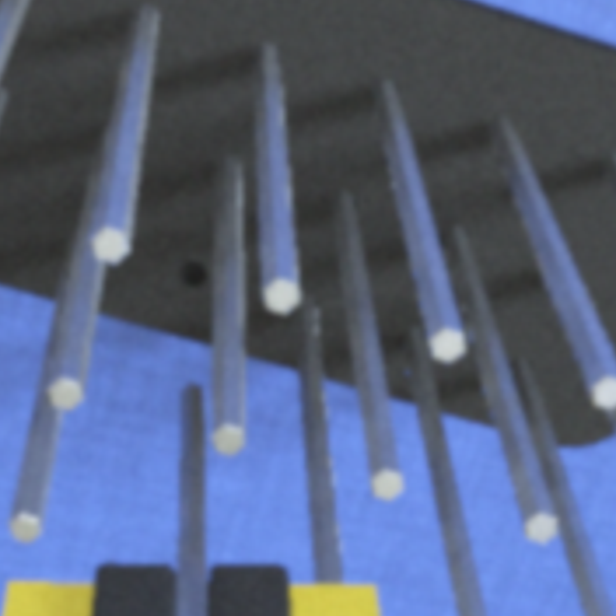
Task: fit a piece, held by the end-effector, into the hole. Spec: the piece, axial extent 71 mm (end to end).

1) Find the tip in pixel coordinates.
(193, 393)
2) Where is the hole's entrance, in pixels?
(193, 274)
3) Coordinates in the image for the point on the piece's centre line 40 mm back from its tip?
(191, 587)
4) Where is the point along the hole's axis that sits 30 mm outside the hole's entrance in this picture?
(188, 385)
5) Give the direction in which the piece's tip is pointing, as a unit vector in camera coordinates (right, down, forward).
[0.01, -0.56, 0.83]
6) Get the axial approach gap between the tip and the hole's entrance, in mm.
17.3 mm
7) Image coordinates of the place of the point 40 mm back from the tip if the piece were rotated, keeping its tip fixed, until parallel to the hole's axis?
(186, 582)
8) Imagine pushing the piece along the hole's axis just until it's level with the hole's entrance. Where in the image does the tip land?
(195, 330)
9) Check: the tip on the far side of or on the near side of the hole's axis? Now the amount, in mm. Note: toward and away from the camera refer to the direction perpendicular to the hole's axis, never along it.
far side, 7.4 mm
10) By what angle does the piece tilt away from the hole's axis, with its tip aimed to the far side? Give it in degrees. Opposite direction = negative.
-1
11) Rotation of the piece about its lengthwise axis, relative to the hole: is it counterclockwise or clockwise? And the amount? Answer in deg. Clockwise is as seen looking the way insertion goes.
Can't tell exactly from this view: probably between 10 deg clockwise and 25 deg counterclockwise. I'd look again from closer, or from another side.
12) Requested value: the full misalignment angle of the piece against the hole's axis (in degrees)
1 deg
